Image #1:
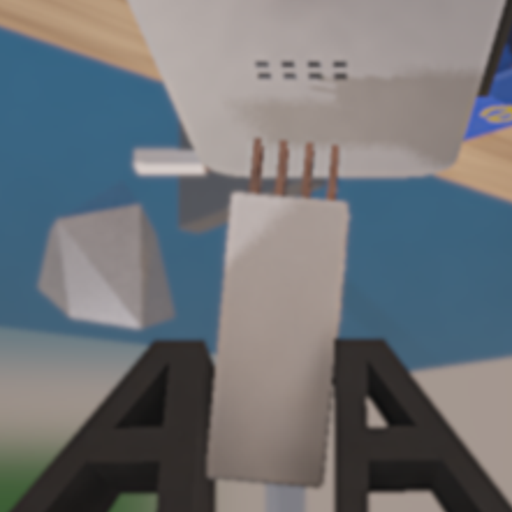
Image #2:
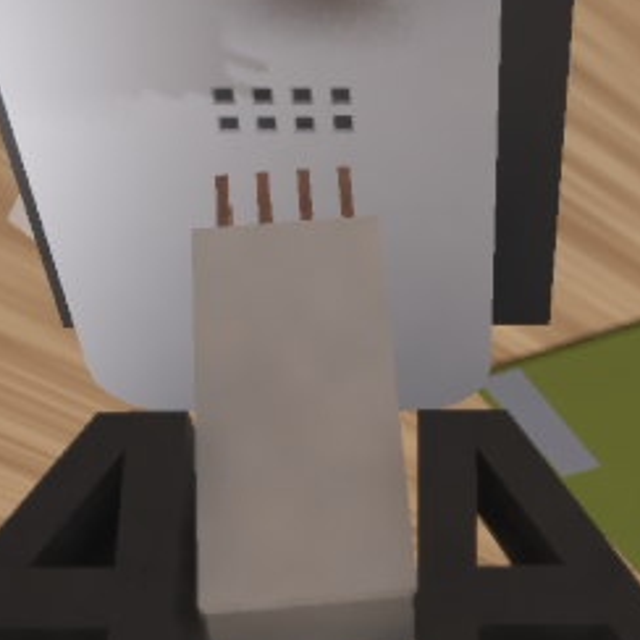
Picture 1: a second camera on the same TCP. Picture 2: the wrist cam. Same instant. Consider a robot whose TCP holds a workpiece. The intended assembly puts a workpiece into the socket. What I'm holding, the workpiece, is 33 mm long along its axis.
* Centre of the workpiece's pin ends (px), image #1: (297, 146)
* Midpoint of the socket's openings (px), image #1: (301, 71)
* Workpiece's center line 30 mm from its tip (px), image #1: (269, 446)
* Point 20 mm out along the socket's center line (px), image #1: (302, 268)
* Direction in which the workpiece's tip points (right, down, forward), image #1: [0.09, -1.00, 0.01]
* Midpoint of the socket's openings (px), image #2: (283, 110)
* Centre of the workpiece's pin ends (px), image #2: (284, 190)
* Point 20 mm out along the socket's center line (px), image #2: (268, 355)
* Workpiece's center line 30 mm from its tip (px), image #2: (310, 579)
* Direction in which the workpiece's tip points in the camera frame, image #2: [-0.11, -0.81, 0.58]
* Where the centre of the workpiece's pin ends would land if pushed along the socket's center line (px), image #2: (289, 103)
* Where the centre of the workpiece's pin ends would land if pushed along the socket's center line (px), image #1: (297, 73)

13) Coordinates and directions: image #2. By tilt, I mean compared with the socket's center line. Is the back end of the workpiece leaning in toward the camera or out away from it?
toward

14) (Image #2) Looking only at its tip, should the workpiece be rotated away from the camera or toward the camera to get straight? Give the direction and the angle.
Toward the camera, 6°

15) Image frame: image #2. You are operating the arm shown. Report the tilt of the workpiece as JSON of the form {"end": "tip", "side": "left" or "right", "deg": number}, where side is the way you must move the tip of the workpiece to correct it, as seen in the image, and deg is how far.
{"end": "tip", "side": "right", "deg": 5}

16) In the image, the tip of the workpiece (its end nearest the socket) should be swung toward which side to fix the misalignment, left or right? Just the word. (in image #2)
right

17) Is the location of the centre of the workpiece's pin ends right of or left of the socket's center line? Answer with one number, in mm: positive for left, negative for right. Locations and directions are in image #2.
0

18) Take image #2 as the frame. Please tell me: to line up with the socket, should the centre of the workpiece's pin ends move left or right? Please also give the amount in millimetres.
0 mm

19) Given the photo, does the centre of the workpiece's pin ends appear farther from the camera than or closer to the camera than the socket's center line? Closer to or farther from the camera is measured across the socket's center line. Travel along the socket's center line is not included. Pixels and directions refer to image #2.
Closer

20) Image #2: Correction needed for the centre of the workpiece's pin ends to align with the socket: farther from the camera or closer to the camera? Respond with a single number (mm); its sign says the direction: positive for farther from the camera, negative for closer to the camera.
1

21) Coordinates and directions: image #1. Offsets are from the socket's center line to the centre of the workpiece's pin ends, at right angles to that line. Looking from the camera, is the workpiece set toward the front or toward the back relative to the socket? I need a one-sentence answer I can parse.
It is set toward the back.

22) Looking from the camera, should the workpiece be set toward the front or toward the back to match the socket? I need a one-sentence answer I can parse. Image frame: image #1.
It should be set toward the front.

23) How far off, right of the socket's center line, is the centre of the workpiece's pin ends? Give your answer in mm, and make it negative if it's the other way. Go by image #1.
0
